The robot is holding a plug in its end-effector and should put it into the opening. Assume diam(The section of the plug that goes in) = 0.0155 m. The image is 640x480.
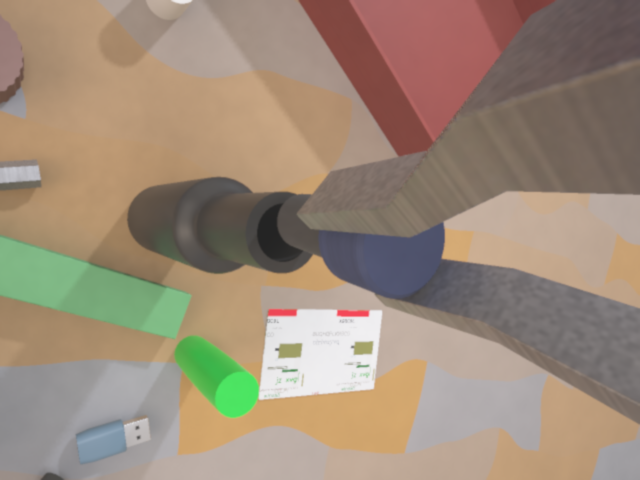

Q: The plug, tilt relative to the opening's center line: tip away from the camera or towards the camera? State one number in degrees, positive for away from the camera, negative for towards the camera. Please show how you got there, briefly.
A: Tip at (302, 220)
30 mm back along its center line: (366, 235)
If it were straight, that would be at (370, 225)
The difference has a component of 2.3 px towards the camera
At about 3.76 px/mm, that's 2.3 / 3.76 = 0.6 mm
Its tail end leans asin(0.6 / 30) = 1° that way, so its tip points away from the camera
Answer: 1

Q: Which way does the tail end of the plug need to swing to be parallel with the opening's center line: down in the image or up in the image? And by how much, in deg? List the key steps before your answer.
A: Tip at (302, 220)
30 mm back along its center line: (366, 235)
If it were straight, that would be at (370, 225)
The difference has a component of 10.6 px down in the image
At about 4.7 px/mm, that's 10.6 / 4.7 = 2.3 mm
Its tail end leans asin(2.3 / 30) = 4° that way, so its tip points up in the image
Answer: 4° up

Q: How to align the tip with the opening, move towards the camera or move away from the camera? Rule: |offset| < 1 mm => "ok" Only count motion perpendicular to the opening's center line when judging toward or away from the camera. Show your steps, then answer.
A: Tip at (302, 220), opening at (284, 232)
Gap along the axis ≈ 4.4 mm
Pushed straight in, it lands at (294, 220)
Its miss has a component of 9.0 px away from the camera
Scale that way ≈ 3.25 px/mm
Offset = 9.0 / 3.25 = 2.8 mm
Answer: towards

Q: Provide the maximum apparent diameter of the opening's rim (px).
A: 59

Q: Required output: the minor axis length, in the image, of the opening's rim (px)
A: 52

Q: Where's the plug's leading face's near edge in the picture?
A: (277, 218)

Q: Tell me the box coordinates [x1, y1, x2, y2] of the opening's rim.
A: [257, 203, 309, 261]

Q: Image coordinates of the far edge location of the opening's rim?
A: (309, 234)

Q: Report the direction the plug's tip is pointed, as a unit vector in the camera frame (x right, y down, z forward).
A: [-0.49, -0.14, 0.86]

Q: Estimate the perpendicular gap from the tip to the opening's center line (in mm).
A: 4.5
